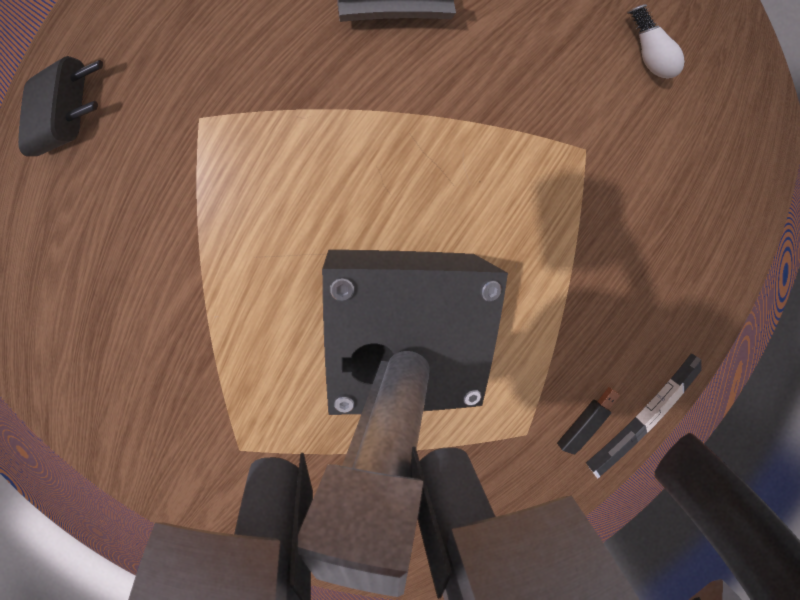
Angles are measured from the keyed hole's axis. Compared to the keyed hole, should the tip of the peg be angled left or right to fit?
Left.
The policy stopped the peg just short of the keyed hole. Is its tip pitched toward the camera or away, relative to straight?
Its tip is pitched toward the camera.
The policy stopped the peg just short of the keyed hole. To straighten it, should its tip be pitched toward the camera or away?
Its tip should be pitched away from the camera.
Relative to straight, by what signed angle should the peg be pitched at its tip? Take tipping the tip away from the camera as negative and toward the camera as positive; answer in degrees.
-2.0°
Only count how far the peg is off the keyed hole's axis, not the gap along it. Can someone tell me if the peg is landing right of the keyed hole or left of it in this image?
It's landing right of it.
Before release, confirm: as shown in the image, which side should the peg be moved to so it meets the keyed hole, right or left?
Left
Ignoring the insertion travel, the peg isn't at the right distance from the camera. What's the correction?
Bring it closer to the camera.
